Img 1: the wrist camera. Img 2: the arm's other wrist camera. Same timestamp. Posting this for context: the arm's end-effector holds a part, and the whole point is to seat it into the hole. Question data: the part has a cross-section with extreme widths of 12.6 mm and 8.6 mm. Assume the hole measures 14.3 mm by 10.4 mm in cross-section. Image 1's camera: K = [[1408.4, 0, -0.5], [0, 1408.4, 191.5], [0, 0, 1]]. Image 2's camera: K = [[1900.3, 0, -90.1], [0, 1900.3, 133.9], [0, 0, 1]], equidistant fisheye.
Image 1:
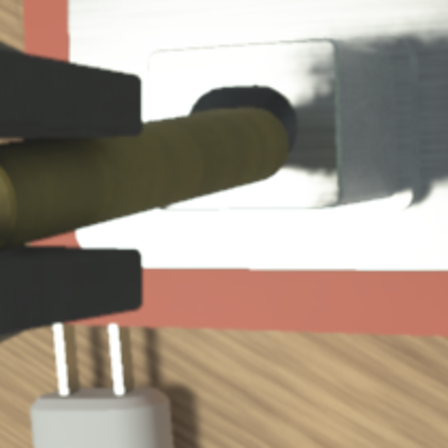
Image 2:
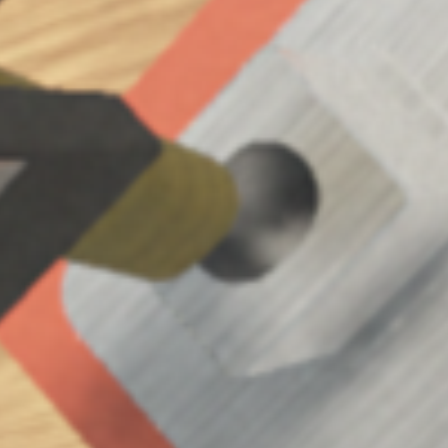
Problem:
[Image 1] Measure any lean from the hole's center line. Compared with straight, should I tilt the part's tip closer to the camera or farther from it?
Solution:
Farther from the camera.

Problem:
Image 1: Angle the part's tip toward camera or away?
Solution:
away

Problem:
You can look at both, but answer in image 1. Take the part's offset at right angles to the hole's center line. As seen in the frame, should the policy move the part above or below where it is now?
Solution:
Above

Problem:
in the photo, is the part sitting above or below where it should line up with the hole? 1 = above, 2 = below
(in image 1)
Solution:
2

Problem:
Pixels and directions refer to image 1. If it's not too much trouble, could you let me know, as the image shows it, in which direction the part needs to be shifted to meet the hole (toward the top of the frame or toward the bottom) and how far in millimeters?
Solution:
Toward the top of the frame, 2.2 mm

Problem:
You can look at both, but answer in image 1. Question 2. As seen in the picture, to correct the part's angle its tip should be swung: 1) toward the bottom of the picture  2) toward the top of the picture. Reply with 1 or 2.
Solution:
1

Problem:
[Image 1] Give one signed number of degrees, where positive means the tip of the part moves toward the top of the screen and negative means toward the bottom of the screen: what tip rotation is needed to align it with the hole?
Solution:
-4.7

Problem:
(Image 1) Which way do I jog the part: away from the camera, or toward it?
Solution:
away
